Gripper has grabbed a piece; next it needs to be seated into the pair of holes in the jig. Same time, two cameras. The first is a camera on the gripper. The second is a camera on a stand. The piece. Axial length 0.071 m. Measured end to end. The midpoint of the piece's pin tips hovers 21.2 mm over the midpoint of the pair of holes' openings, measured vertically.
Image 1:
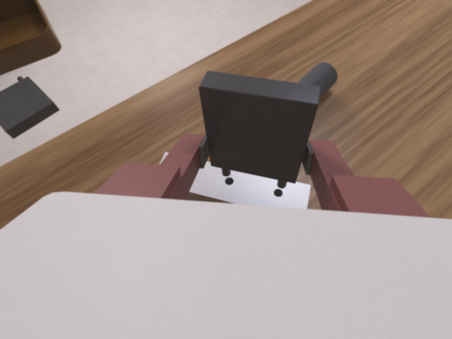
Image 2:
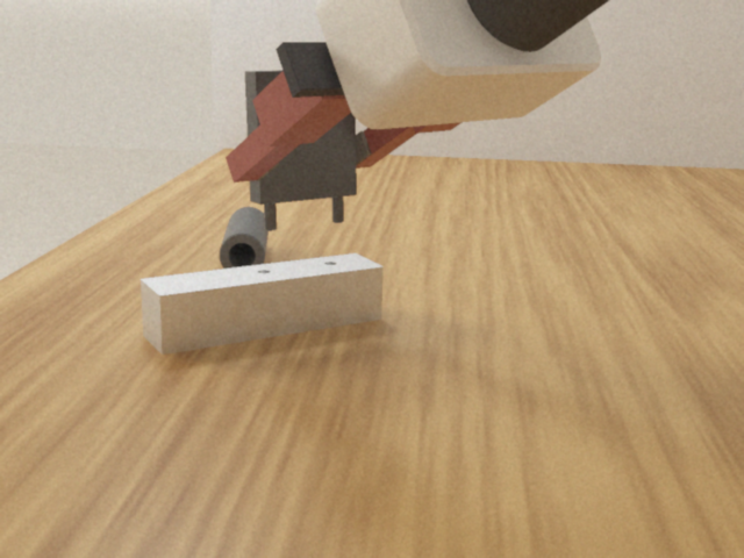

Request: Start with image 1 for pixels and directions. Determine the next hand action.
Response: Tilt the piece's top 3° toward the viewer, pivoting on its lower end. Move the piece 6 mm away from the viewer. Then guide it straight in.
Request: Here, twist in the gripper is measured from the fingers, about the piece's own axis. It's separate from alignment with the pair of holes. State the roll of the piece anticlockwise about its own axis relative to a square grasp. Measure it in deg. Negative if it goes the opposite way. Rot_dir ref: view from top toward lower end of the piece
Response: -10
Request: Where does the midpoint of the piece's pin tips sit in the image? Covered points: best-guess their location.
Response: (253, 179)
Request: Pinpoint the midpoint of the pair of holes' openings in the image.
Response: (253, 186)
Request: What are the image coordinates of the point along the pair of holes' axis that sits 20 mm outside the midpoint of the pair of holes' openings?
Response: (254, 172)
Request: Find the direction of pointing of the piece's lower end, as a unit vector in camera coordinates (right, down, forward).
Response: [0.05, 0.57, 0.82]
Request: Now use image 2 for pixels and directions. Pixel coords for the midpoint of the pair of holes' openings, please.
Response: (298, 267)
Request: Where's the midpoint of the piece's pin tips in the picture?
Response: (305, 226)
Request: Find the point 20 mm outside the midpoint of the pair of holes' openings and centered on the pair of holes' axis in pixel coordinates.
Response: (298, 226)
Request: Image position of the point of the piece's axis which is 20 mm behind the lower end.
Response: (304, 183)
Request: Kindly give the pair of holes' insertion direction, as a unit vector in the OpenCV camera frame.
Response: [-0.03, 0.96, 0.28]
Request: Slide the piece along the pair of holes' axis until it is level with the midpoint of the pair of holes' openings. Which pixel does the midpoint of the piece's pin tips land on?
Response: (304, 270)
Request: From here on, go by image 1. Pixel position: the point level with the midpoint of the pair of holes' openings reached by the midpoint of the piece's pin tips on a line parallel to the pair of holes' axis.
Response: (252, 194)
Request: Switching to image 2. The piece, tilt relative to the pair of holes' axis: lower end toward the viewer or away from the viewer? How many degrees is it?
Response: 3° toward
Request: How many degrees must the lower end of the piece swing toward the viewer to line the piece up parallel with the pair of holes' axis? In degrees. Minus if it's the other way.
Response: -3
